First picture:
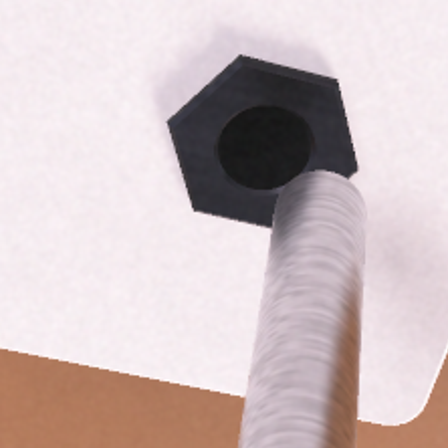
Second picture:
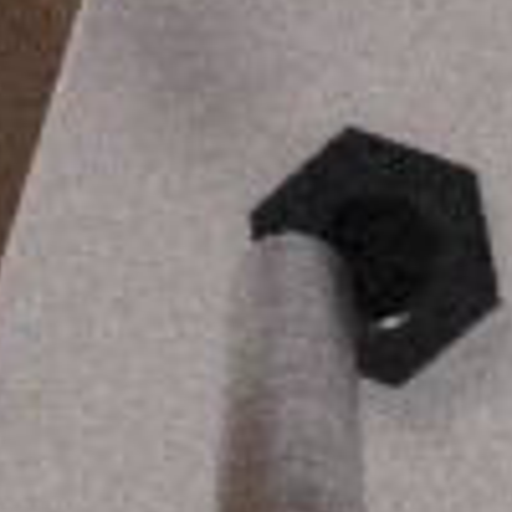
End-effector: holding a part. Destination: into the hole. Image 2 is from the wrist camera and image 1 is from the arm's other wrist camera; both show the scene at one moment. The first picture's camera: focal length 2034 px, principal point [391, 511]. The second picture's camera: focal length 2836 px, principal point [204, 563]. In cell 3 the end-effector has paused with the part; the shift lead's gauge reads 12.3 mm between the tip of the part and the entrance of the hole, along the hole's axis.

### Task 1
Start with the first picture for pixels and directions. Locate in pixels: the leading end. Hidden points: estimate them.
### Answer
[320, 214]
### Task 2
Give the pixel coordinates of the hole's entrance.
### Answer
[264, 150]
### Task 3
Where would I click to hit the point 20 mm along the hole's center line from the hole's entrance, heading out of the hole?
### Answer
[288, 270]
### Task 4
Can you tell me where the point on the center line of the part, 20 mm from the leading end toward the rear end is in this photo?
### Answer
[310, 315]
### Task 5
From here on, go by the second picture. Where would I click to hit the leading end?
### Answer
[290, 294]
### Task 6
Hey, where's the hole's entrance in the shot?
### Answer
[372, 260]
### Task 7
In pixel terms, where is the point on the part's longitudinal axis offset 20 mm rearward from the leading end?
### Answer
[290, 406]
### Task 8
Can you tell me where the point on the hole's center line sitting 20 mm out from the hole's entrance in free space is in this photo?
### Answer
[329, 309]
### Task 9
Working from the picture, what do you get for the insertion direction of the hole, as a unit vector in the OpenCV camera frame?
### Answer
[0.17, -0.24, 0.95]
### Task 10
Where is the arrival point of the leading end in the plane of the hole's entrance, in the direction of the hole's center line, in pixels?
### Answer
[318, 265]
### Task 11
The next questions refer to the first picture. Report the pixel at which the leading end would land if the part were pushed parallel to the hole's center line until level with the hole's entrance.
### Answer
[304, 144]
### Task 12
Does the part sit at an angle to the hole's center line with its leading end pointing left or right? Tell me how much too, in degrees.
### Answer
7 degrees right
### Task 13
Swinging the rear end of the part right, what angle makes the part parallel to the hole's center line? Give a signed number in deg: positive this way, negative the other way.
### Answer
+7
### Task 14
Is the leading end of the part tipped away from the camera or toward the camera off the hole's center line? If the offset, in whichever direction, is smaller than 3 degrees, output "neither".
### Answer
Away
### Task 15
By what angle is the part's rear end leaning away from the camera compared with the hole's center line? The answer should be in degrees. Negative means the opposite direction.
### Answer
-10
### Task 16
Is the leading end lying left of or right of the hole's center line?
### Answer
Right
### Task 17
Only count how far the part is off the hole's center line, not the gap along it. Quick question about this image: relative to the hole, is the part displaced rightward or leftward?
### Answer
It's displaced rightward.
